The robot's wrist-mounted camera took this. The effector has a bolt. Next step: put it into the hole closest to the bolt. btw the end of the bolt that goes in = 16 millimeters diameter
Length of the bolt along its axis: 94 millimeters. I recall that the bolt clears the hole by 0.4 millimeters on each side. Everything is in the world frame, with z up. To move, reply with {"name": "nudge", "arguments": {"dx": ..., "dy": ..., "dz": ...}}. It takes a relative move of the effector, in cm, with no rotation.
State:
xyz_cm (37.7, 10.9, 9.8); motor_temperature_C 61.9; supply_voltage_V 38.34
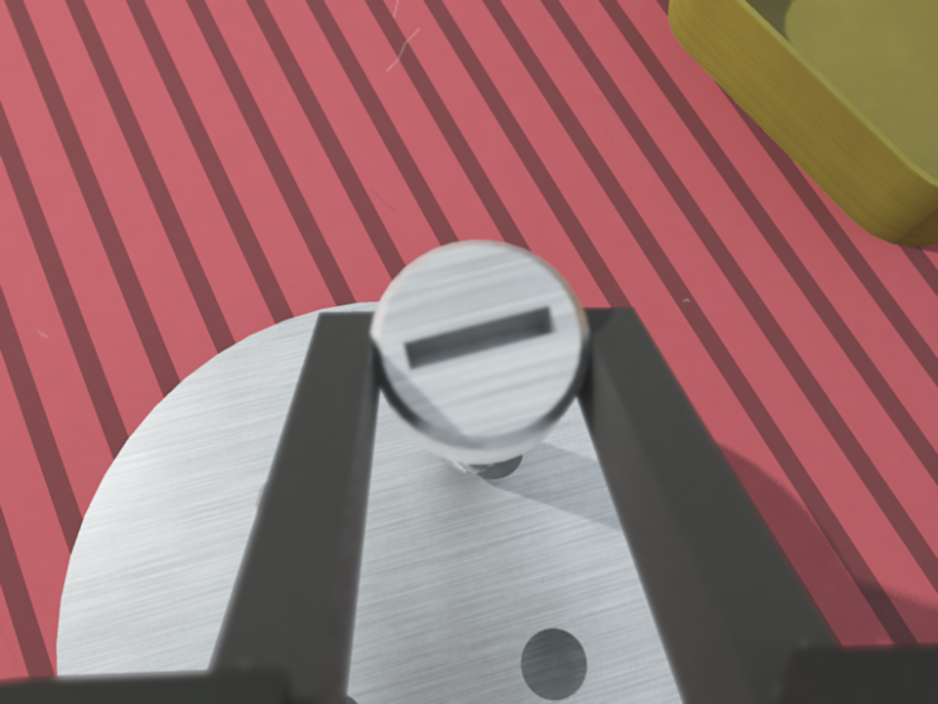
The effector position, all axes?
(37.7, 10.9, 9.8)
